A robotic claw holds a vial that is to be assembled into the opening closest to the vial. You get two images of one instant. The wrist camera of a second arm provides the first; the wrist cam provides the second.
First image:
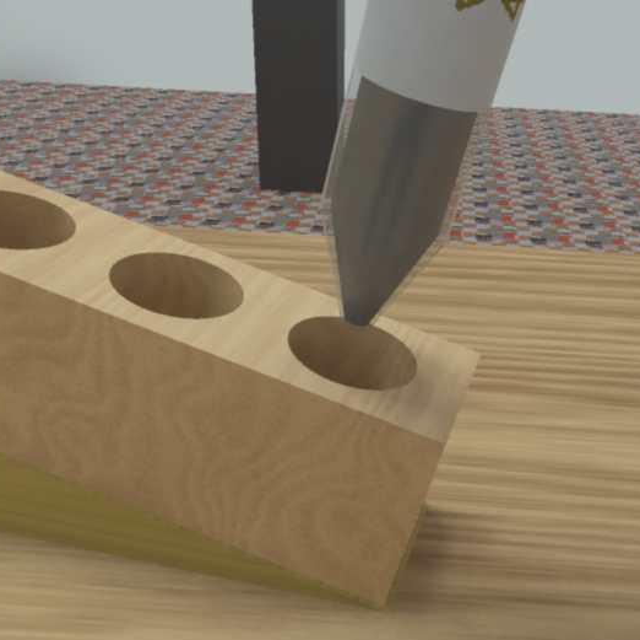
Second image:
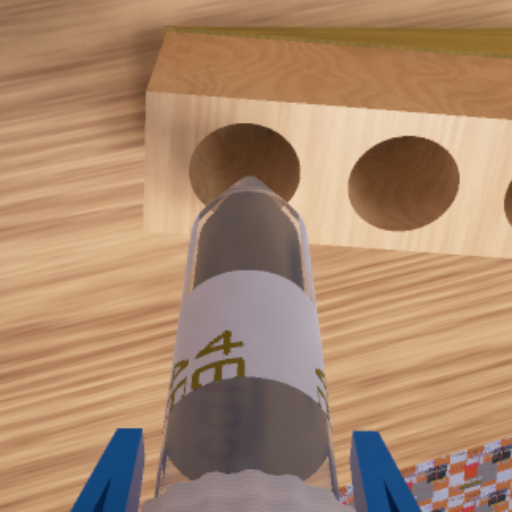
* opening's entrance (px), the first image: (353, 351)
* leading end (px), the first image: (355, 322)
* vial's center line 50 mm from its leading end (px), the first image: (428, 62)
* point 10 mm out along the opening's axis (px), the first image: (365, 308)
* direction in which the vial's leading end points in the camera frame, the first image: [-0.27, 0.78, 0.56]
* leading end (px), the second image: (249, 187)
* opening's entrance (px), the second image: (244, 173)
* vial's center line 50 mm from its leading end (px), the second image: (248, 340)
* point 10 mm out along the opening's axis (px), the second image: (244, 195)
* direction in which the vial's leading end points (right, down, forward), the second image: [0.01, -0.44, 0.90]
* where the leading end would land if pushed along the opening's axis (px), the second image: (249, 173)
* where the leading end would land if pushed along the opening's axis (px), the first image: (348, 349)
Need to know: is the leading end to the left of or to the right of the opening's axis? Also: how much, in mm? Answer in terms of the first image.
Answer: left, 1.1 mm
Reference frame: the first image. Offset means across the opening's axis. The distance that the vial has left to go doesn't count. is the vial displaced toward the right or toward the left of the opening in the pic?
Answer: toward the left
